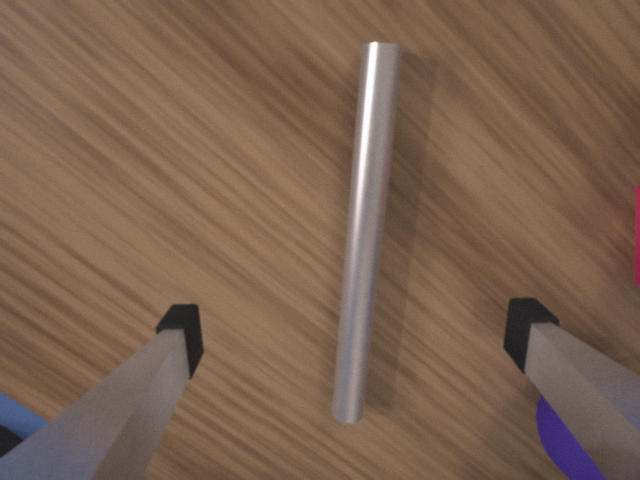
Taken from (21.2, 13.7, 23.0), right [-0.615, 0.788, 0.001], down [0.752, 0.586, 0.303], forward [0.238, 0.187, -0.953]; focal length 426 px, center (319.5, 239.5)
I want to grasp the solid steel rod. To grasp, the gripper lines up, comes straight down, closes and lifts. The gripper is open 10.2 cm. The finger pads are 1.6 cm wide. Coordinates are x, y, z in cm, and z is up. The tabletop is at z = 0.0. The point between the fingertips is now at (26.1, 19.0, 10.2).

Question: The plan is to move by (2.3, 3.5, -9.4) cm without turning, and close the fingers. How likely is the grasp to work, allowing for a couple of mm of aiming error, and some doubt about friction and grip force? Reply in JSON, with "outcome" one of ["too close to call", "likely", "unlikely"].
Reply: {"outcome": "too close to call"}

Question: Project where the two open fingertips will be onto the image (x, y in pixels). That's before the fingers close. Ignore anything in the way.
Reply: (273, 307) and (451, 304)

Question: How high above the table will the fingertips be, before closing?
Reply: 0.8 cm
